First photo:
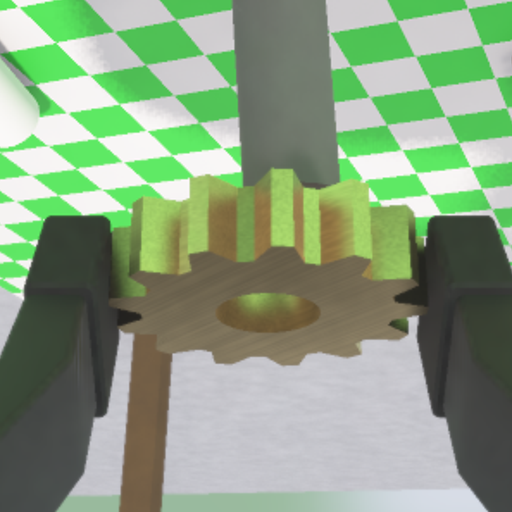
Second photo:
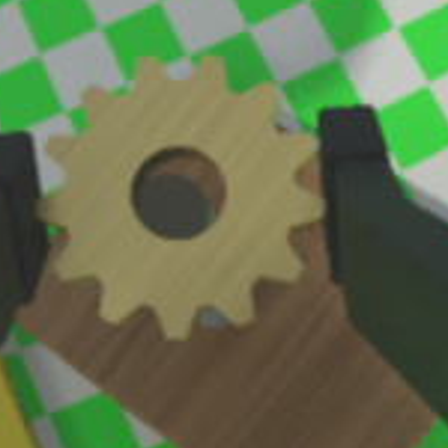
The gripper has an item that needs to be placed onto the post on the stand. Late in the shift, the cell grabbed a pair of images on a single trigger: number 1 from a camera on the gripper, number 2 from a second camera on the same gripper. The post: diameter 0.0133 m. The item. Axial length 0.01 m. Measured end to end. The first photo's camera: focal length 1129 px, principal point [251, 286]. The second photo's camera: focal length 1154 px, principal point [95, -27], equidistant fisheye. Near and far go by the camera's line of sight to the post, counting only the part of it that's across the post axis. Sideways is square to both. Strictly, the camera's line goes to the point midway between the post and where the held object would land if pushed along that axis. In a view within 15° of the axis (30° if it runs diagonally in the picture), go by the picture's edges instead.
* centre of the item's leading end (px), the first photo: [267, 244]
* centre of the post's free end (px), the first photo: [292, 198]
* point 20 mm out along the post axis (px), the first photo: [302, 344]
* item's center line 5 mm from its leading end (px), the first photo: [267, 278]
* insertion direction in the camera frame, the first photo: [-0.06, -0.97, 0.25]
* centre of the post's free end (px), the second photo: [166, 213]
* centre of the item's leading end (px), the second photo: [184, 202]
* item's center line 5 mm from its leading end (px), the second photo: [181, 198]
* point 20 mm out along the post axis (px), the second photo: [142, 174]
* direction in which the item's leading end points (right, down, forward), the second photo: [0.16, 0.33, 0.93]
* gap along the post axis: 6.3 mm
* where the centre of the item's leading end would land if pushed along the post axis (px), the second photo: [190, 214]
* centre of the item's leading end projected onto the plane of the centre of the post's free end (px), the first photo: [264, 199]

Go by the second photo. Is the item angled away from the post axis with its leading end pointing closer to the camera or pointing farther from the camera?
farther

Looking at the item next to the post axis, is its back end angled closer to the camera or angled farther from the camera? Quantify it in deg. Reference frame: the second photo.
closer, 9.6°

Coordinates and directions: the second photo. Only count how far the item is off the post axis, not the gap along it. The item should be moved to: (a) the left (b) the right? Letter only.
a

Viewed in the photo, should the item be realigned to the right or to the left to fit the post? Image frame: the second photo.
Left

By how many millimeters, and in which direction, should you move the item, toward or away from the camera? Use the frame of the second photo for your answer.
2.0 mm away from the camera
